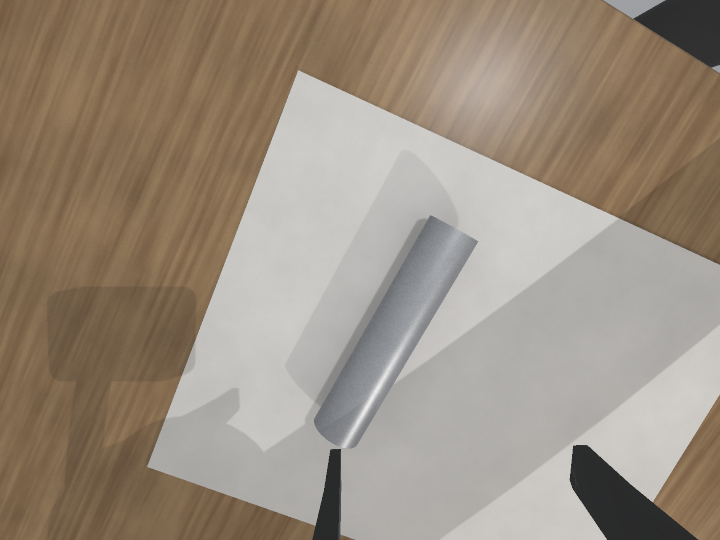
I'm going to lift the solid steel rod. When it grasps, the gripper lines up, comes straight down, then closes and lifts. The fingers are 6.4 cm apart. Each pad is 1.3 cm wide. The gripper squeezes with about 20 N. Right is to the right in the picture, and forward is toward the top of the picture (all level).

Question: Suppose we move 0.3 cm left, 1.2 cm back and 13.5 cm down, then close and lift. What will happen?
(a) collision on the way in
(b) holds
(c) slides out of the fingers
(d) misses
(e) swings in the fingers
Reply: c
